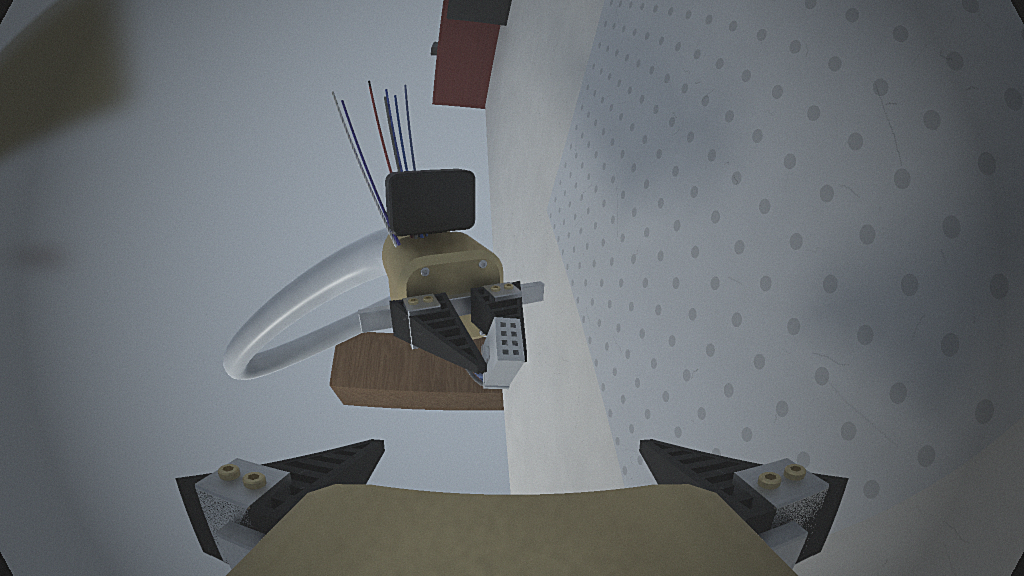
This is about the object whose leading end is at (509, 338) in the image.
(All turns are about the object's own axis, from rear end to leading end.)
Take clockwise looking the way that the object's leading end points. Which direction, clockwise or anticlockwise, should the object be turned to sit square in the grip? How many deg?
clockwise, 17 degrees

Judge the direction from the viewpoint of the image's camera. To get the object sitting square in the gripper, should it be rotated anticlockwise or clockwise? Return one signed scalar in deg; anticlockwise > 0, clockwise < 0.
17

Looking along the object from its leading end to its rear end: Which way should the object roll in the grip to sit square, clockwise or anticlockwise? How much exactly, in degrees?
anticlockwise, 17 degrees

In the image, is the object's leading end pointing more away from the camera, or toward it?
toward
